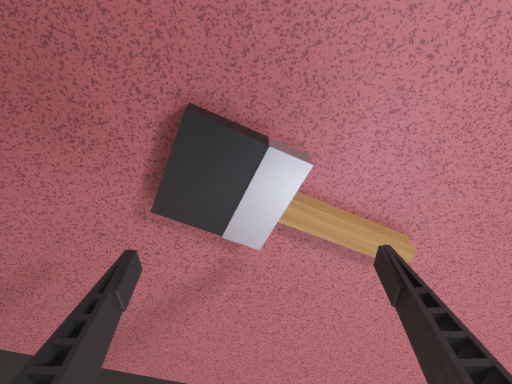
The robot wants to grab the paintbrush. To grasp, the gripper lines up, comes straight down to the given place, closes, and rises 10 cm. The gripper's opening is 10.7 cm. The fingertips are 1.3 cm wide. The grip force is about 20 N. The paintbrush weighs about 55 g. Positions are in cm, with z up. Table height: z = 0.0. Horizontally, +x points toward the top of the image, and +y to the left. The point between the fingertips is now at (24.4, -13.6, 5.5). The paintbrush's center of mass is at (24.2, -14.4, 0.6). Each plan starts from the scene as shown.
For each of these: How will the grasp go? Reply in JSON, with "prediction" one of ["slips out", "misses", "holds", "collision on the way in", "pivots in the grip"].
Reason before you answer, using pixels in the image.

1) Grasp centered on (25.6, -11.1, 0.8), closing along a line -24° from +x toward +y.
Open fingertips: (186, 246) and (250, 93)
Their height above the table: 0.8 cm
Way in: clear.
The fingers overlap it by 0.4 cm from their tips.
Width at the pads: 6.6 cm
Once gripped, the pads press on it head-on.
Weight: about 55 g
Center of mass: (270, 200), 3.5 cm horizontally from the middle of where it's gripped
The pads can hold that.
Answer: {"prediction": "holds"}

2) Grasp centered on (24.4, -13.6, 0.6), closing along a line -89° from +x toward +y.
Open fingertips: (166, 199) and (346, 195)
Their height above the table: 0.6 cm
Way in: a finger hits the paintbrush at (163, 212).
Answer: {"prediction": "collision on the way in"}

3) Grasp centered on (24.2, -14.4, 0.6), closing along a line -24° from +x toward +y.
Open fingertips: (237, 259) and (315, 120)
Their height above the table: 0.6 cm
Way in: clear.
The fingers overlap it by 0.7 cm from their tips.
Width at the pads: 6.6 cm
Once gripped, the pads press on it head-on.
Weight: about 55 g
Center of mass: (270, 200), 0.1 cm horizontally from the middle of where it's gripped
The pads can hold that.
Answer: {"prediction": "holds"}

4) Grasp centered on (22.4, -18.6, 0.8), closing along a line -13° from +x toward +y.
Open fingertips: (310, 282) and (372, 148)
Their height above the table: 0.8 cm
Way in: clear.
The fingers overlap it by 0.4 cm from their tips.
Width at the pads: 2.0 cm
Once gripped, the pads press on it about 5° from head-on.
Weight: about 55 g
Center of mass: (270, 200), 4.6 cm horizontally from the middle of where it's gripped
The pads can hold that.
Answer: {"prediction": "holds"}

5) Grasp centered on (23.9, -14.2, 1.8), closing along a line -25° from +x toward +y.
Open fingertips: (230, 275) and (315, 136)
Their height above the table: 1.8 cm
Way in: clear.
Between the pads: nothing. They close 0.5 cm short of it.
Answer: {"prediction": "misses"}

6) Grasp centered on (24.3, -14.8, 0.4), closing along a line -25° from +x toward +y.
Open fingertips: (240, 255) and (323, 117)
Their height above the table: 0.4 cm
Way in: clear.
The fingers overlap it by 0.9 cm from their tips.
Width at the pads: 6.6 cm
Once gripped, the pads press on it head-on.
Weight: about 55 g
Center of mass: (270, 200), 0.5 cm horizontally from the middle of where it's gripped
The pads can hold that.
Answer: {"prediction": "holds"}
